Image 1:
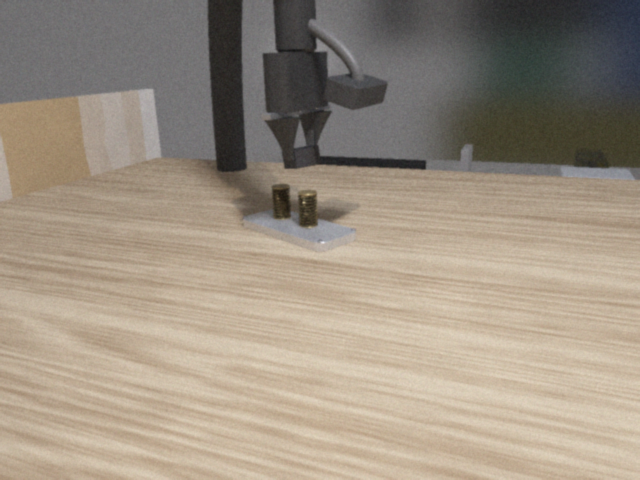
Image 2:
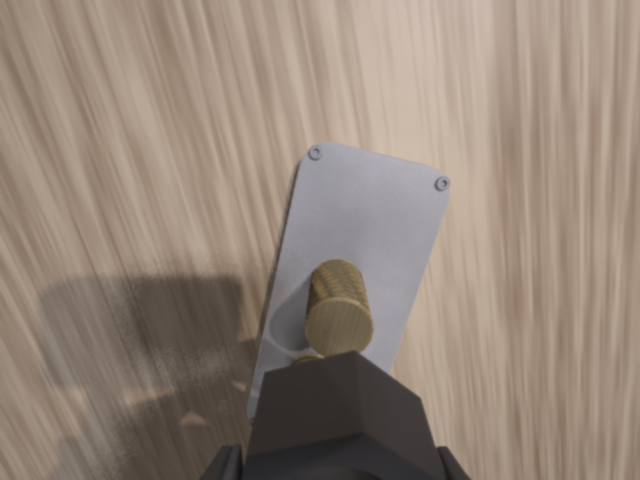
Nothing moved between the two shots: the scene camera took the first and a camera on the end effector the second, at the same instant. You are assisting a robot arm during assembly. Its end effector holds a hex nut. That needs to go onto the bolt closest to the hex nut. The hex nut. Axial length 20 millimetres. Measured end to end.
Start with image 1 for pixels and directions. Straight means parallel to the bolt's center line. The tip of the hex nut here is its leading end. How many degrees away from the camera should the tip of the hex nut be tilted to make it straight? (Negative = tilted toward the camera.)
4.6°
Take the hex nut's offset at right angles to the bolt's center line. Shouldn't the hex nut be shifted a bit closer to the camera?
Yes
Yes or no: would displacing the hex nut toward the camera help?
Yes
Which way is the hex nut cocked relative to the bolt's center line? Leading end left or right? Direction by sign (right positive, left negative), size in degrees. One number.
7.2
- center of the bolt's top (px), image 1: (307, 191)
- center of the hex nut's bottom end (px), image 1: (303, 165)
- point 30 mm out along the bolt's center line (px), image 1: (306, 166)
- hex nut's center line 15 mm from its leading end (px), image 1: (300, 152)
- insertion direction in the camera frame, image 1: [0.03, 0.95, 0.32]
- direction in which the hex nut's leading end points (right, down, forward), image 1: [0.16, 0.96, 0.24]
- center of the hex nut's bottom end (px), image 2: (333, 415)
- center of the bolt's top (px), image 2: (339, 330)
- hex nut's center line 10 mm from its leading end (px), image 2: (334, 454)
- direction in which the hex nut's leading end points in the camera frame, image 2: [0.02, -0.41, 0.91]
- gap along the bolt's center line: 30.1 mm
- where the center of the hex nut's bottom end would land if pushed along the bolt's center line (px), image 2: (332, 347)
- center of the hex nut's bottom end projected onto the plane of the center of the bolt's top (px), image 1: (303, 190)
